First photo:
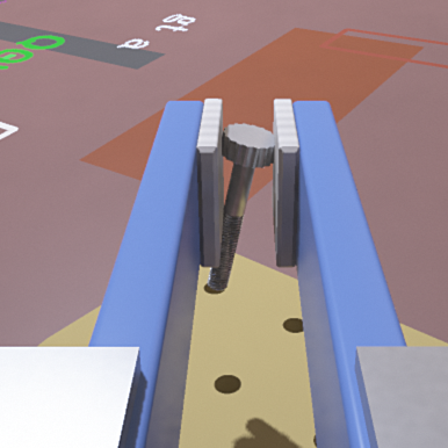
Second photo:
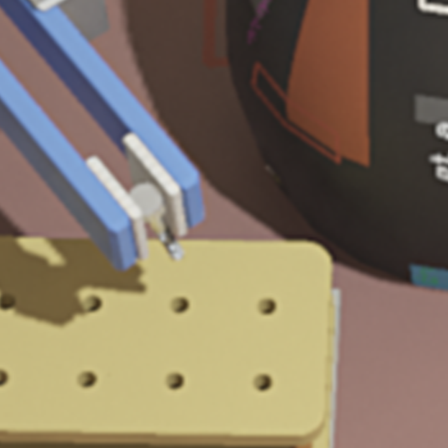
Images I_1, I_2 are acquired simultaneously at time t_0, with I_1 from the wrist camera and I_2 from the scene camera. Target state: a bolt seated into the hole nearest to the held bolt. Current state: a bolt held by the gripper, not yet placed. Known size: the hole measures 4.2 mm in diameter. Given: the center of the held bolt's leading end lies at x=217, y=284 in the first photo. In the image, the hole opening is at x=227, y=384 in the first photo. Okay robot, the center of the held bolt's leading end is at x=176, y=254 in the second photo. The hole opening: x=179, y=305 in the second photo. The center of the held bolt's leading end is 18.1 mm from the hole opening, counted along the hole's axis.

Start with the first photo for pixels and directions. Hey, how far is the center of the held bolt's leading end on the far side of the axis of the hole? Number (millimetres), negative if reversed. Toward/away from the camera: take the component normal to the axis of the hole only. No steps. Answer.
+0.2
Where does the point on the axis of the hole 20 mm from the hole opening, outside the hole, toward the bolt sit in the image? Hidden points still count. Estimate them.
x=226, y=273
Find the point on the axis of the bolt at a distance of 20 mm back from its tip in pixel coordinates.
x=245, y=159
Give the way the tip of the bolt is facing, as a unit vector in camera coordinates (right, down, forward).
[-0.21, 0.88, 0.43]
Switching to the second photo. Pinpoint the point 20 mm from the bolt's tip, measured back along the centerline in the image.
x=149, y=208
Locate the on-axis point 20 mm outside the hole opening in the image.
x=170, y=251
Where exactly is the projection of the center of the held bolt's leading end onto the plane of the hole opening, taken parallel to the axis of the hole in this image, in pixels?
x=185, y=302
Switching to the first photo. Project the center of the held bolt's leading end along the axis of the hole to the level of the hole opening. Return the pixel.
x=219, y=383
